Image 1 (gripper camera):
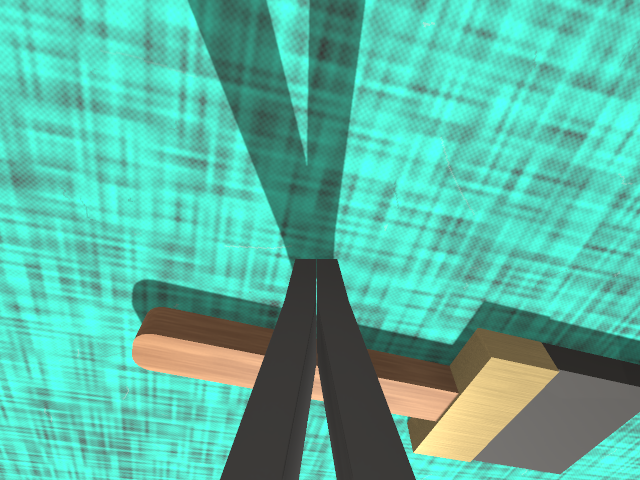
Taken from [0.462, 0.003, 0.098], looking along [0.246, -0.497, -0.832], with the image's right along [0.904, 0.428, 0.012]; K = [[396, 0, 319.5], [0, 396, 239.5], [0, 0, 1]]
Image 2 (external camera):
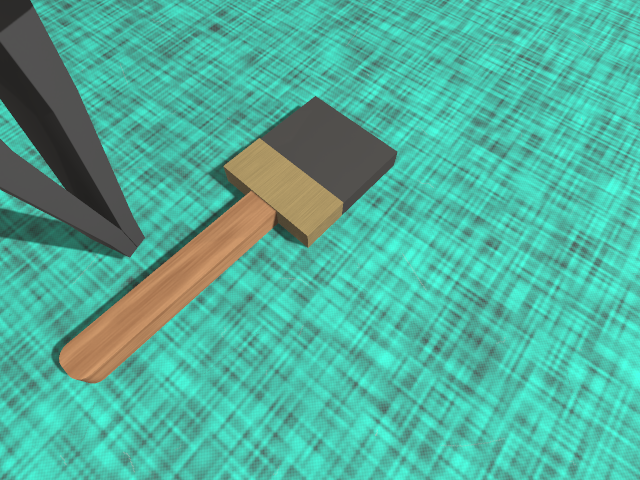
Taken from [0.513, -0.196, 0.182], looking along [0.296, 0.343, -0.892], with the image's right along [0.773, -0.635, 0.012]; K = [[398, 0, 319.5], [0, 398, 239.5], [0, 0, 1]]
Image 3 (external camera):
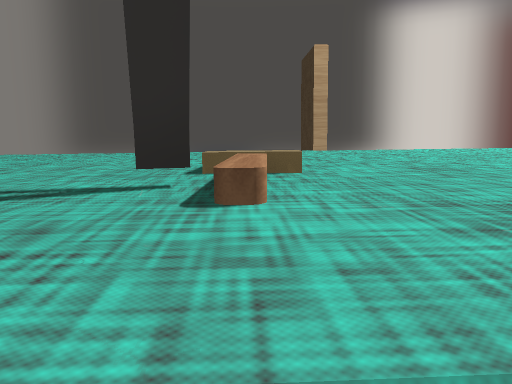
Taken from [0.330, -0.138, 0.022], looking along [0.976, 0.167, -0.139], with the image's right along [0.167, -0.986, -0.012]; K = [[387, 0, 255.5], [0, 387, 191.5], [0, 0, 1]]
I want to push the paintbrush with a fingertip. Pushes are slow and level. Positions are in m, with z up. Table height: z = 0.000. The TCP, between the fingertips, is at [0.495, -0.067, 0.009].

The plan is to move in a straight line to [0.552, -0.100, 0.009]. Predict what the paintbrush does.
It slides, and turns counterclockwise by about 20° (seen from above).

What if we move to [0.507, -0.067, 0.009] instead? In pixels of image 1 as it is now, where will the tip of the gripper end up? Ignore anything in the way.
[351, 302]

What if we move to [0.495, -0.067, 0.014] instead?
[316, 301]

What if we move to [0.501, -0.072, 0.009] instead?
[327, 306]
